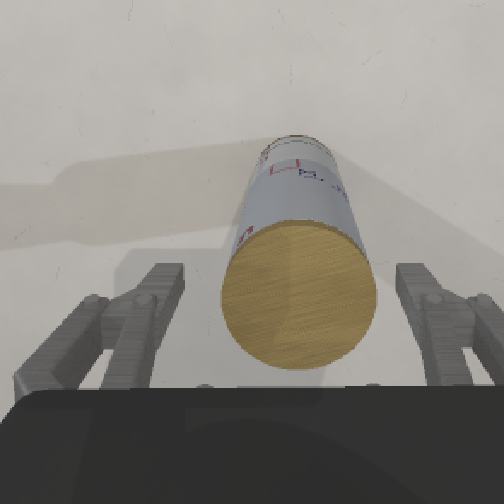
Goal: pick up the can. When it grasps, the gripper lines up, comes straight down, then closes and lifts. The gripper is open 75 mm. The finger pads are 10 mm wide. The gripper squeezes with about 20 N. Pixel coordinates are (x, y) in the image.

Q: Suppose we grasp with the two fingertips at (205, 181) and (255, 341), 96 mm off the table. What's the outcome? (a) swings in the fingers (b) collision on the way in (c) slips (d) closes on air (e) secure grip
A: c
